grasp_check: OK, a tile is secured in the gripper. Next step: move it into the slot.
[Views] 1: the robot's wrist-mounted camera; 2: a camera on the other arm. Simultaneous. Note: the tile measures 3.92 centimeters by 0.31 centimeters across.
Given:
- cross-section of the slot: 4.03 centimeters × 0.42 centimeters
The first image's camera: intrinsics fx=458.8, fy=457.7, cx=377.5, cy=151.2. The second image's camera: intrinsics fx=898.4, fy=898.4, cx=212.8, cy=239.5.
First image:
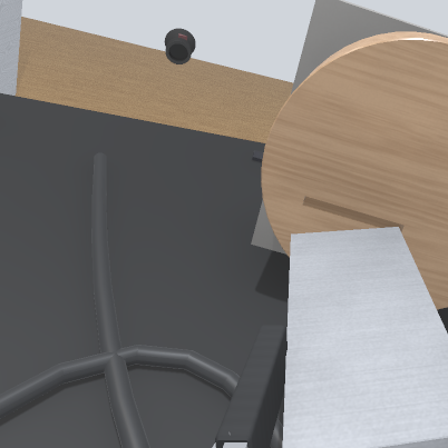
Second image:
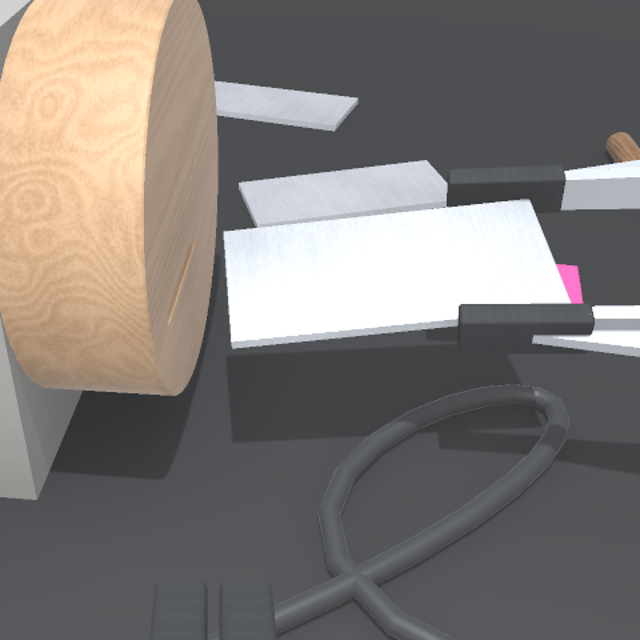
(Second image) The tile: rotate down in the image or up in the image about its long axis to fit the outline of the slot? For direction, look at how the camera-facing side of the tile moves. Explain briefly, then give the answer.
Across its tip, its midline runs from (223, 235) to (231, 345)
Matched to the slot, that would run from (225, 250) to (229, 328)
So it's rolled about 18° down in the image
Answer: Up

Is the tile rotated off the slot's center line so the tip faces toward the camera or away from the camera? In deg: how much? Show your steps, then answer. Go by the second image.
If it were straight, the tile would be seen about 82° from end-on
It's seen about 88° from end-on
Its back end leans 88 - 82 = 6° away from the camera, so its tip points toward the camera
Answer: Toward, 6°

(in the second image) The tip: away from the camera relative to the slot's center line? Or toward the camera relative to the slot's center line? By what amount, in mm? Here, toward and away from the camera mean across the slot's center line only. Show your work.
The second image: tip at (227, 287), slot at (182, 276)
The first image: tip at (345, 233), slot at (353, 215)
Let g be the gap along the axis, d the offset away from the second image's camera, and s the offset downward in the second image
s ≈ 2.4 mm
In the second image it looks 12.5 mm out along the axis: 0.98 g + 0.18 d = 12.5
In the first image it looks -2.0 mm across the axis (right is positive): 0.73 d - 0.68 s = -2.0
Solving: g = 12.8 mm, d = -0.5 mm
Answer: Toward, 0.5 mm

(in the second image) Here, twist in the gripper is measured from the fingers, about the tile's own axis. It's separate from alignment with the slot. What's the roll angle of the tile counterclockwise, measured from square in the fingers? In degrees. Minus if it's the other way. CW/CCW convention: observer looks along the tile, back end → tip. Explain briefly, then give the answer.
Across its tip, its midline runs from (223, 235) to (231, 345)
Square in the fingers, that would run from (223, 234) to (231, 345)
So it's rolled about 0°
Answer: 0

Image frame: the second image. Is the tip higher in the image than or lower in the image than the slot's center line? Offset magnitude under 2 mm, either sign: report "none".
Lower

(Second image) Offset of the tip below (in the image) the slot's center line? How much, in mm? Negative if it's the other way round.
2.4
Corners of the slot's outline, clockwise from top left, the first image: (305, 195), (404, 225), (400, 234), (302, 205)
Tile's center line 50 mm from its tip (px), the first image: (363, 321)
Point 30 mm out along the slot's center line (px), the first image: (348, 255)
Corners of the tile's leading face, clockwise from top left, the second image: (223, 231), (224, 238), (232, 348), (230, 341)
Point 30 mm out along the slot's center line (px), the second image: (290, 281)
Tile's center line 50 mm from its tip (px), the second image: (409, 268)
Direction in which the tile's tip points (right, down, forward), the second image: [-0.99, 0.11, 0.05]
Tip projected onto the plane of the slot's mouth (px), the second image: (181, 285)
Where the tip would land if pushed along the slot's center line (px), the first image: (348, 218)

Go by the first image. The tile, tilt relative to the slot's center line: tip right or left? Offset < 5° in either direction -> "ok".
Left
